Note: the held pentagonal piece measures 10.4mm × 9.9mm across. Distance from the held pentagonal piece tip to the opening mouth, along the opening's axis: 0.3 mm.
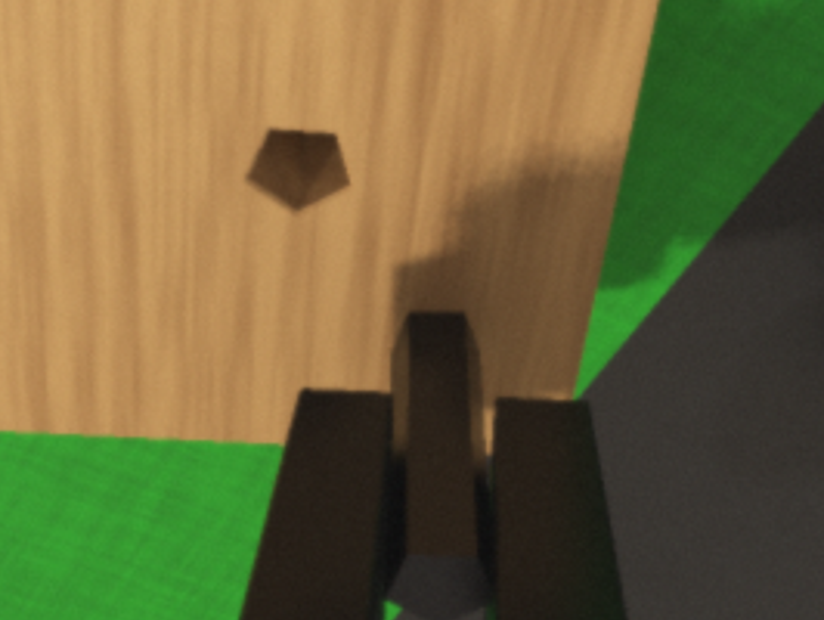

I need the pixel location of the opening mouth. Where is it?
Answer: (300, 169)

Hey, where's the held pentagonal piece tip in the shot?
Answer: (435, 340)

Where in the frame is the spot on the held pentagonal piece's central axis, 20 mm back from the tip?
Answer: (438, 477)

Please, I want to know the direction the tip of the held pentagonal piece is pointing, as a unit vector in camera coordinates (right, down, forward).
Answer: [-0.02, -0.46, 0.89]

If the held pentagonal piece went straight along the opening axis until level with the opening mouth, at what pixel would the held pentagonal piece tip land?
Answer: (435, 339)

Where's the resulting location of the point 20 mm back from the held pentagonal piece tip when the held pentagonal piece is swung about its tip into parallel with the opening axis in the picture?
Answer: (443, 479)

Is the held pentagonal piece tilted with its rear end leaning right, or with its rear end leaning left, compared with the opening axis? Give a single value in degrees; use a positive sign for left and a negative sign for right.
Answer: 1.3

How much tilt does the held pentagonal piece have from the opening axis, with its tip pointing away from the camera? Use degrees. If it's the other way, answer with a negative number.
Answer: 0.8

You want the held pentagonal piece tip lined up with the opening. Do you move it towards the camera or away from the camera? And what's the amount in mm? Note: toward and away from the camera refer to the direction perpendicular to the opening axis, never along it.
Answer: 23.9 mm towards

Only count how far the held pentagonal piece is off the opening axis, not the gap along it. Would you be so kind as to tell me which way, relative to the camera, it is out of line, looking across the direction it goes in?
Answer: Away from the camera

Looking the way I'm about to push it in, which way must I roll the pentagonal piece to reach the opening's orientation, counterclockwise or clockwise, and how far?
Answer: Clockwise, 4.6°.

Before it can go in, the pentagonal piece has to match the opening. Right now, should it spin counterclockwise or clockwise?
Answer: clockwise

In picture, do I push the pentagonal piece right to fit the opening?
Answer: No

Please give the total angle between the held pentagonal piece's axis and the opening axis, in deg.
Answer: 1.6
